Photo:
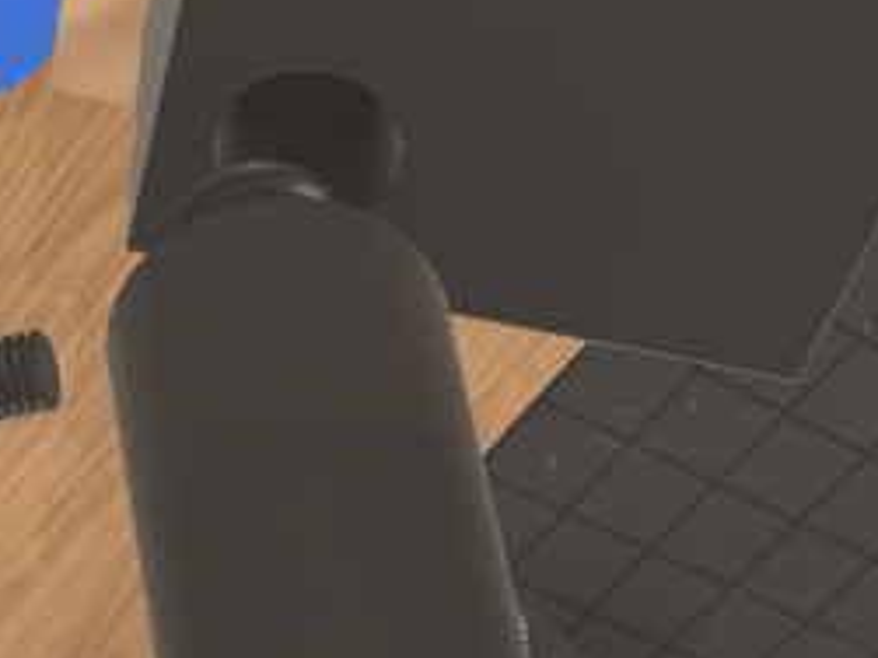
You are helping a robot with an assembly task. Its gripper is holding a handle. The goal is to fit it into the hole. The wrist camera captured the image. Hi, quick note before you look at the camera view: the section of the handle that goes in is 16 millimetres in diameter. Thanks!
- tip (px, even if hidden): (257, 231)
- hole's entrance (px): (307, 153)
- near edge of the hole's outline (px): (307, 70)
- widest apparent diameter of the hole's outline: 188 px
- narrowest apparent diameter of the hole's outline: 158 px
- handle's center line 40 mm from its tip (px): (317, 536)
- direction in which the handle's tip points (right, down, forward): [-0.19, -0.70, 0.69]
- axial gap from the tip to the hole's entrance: 11.6 mm
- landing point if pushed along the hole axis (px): (258, 156)
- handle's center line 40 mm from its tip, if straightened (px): (257, 548)
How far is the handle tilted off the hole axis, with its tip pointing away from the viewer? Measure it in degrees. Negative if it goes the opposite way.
+1
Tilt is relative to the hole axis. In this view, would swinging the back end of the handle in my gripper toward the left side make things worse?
No
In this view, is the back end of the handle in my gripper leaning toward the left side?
No
